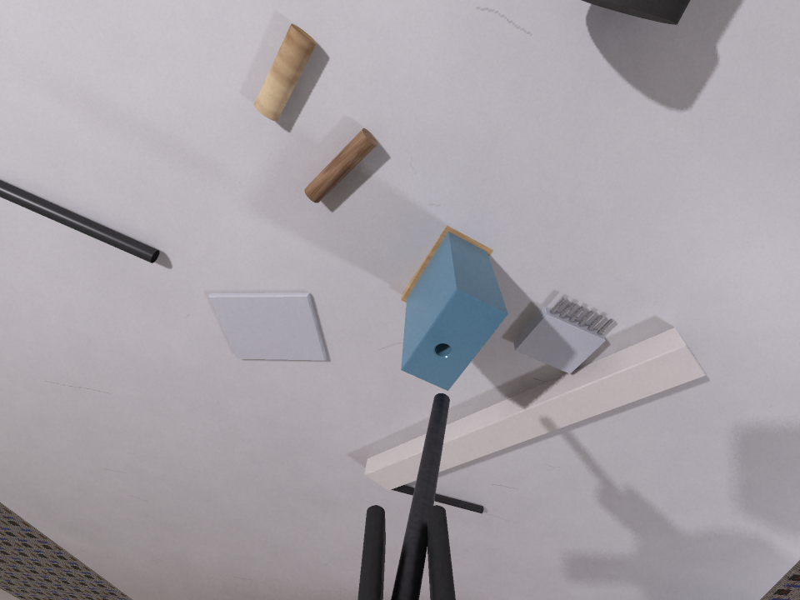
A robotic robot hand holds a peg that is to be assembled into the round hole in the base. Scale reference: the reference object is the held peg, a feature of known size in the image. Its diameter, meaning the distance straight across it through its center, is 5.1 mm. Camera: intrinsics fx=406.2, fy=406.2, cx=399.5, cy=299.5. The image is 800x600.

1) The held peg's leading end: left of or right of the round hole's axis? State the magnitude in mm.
1.2 mm left

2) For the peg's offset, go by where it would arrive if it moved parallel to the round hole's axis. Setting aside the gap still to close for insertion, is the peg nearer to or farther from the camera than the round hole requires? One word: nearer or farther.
farther

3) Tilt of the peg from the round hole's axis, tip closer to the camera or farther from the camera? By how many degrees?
6° farther

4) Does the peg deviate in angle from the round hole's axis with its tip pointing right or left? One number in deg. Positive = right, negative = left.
8

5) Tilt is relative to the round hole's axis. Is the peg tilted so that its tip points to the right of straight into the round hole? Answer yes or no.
yes
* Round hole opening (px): [442, 350]
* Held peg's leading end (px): [441, 399]
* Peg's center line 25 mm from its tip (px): [430, 460]
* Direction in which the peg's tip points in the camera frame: [0.21, -0.41, 0.89]
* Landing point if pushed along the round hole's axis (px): [440, 370]
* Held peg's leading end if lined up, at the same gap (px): [444, 379]
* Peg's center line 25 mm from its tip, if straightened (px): [445, 467]
